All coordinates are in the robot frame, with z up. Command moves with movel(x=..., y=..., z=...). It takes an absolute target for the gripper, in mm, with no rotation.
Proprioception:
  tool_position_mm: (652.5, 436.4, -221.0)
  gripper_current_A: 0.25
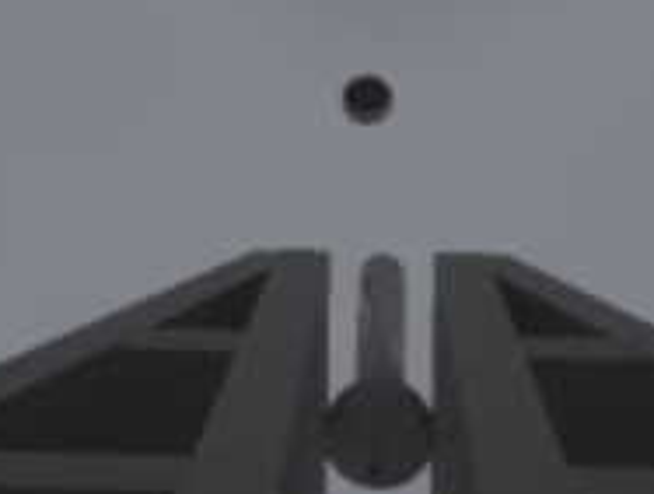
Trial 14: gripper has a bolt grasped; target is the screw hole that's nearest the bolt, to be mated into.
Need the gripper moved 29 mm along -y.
movel(x=652.5, y=407.4, z=-221.0)
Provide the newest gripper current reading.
0.25 A
